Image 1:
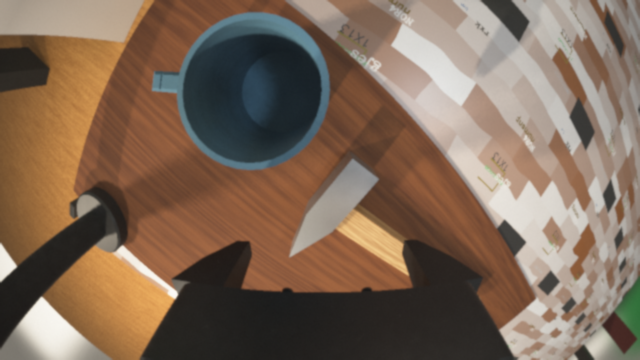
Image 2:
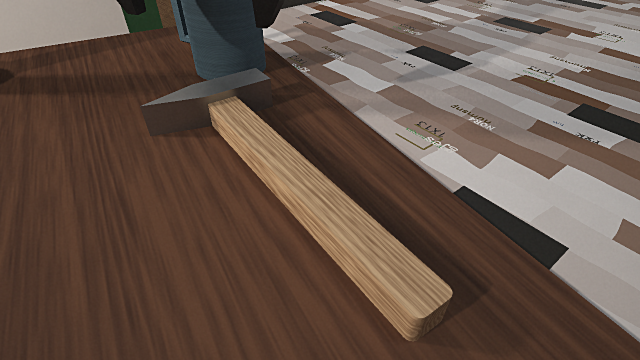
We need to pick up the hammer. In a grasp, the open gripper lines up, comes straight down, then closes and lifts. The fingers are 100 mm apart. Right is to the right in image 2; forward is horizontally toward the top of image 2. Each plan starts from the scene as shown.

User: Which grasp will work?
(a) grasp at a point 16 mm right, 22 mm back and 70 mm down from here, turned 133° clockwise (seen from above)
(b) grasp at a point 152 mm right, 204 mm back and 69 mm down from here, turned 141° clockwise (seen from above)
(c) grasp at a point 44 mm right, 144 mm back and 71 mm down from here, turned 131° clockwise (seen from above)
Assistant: (a)
